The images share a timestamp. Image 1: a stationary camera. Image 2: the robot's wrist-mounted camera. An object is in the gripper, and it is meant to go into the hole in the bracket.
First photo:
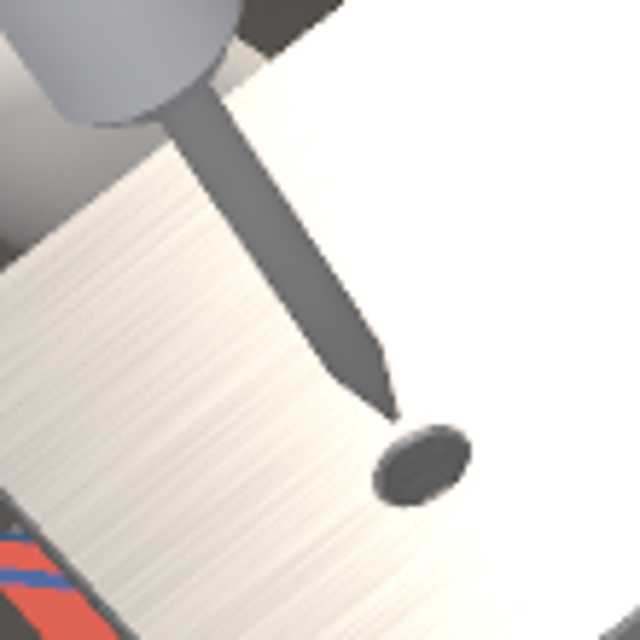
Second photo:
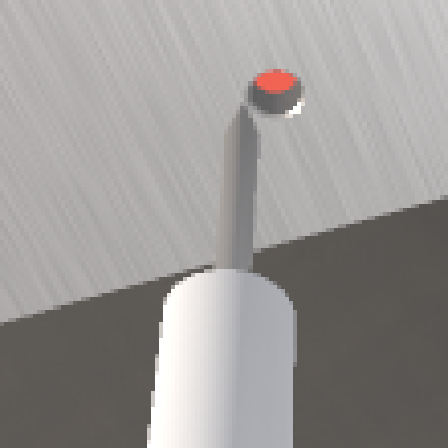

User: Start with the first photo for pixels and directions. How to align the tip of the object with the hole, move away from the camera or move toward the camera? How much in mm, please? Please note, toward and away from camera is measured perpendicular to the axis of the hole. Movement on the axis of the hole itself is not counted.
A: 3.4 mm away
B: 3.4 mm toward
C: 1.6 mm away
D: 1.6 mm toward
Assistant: B
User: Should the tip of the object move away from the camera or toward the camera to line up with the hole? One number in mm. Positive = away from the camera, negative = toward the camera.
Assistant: -3.4
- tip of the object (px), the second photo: (243,104)
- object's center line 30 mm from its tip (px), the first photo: (142,39)
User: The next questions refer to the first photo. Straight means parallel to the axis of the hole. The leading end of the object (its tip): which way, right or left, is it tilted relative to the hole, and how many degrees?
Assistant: Right, 4°
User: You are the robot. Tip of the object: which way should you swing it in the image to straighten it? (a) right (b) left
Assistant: b
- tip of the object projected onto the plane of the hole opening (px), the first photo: (403,432)
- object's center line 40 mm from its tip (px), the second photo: (222,409)
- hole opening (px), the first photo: (421,466)
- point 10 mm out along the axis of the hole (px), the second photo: (278,152)
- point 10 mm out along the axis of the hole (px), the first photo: (355,348)
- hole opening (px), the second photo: (276,94)
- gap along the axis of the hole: 1.1 mm
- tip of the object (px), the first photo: (396,420)
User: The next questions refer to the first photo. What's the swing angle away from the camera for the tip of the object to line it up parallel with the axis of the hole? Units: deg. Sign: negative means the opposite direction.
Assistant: 3
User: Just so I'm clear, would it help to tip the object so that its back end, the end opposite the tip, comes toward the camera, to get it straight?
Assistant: Yes
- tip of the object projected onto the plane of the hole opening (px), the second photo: (243,98)
